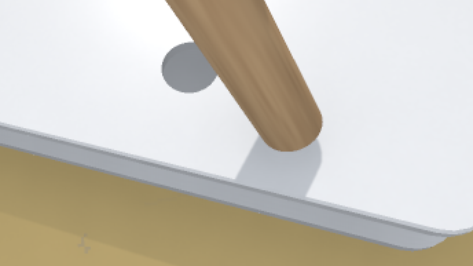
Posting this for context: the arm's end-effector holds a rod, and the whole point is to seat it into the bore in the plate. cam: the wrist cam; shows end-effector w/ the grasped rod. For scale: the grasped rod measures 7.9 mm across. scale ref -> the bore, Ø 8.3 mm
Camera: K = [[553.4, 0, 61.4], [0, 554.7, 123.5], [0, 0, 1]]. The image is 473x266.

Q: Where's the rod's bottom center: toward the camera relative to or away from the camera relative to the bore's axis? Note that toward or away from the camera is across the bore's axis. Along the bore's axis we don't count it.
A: Toward
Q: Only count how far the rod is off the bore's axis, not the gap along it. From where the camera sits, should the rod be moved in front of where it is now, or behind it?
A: behind
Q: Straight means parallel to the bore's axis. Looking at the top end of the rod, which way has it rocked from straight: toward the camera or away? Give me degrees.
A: Away from the camera, 8.0°
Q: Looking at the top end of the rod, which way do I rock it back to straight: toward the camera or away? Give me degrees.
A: Toward the camera, 8.0°
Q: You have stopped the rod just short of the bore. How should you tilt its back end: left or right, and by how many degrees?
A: Right, 21.9°
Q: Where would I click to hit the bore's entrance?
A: (189, 67)
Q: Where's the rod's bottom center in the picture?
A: (290, 124)
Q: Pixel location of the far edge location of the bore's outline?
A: (192, 42)
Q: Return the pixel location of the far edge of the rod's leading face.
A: (293, 98)
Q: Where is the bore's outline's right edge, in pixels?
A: (218, 68)
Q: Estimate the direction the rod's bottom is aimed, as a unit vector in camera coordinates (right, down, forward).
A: [0.56, 0.47, 0.68]
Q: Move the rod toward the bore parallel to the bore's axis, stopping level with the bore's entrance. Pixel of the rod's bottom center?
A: (287, 131)
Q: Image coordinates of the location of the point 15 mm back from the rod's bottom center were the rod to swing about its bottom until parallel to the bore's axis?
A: (307, 77)
